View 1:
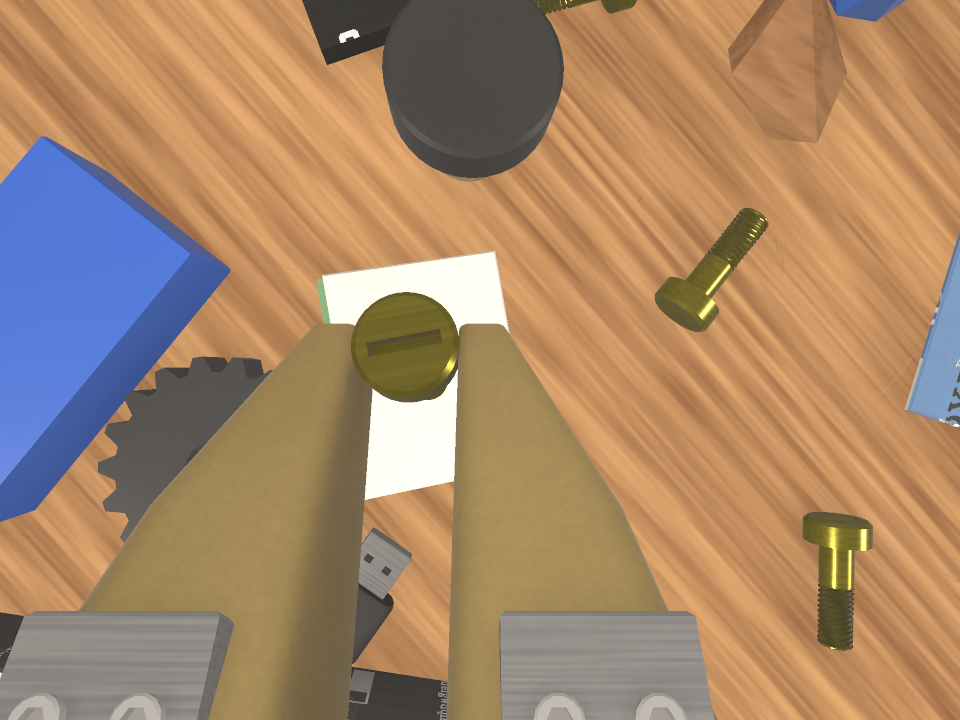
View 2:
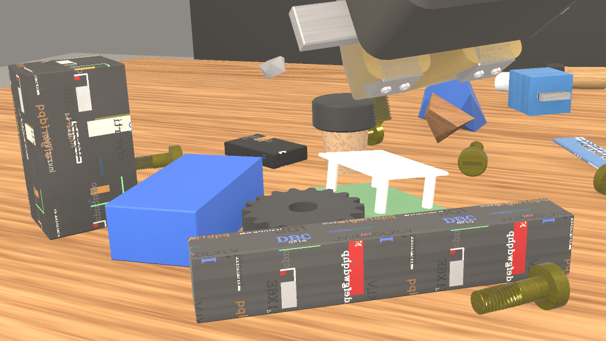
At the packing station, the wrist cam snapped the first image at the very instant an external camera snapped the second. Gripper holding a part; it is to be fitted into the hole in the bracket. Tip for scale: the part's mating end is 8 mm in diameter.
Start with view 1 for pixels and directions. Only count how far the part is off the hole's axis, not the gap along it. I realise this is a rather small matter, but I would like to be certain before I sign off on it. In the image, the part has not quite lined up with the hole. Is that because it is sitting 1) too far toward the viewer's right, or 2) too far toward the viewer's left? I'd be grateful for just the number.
2
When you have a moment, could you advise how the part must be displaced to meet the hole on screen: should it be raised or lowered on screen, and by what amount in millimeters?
Raised, 8.5 mm
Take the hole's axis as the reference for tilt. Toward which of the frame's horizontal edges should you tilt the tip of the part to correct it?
Toward the top edge
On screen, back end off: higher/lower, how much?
Higher, 9°
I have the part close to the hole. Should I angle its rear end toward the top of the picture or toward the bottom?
Bottom
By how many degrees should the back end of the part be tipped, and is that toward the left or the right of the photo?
11°, toward the right.
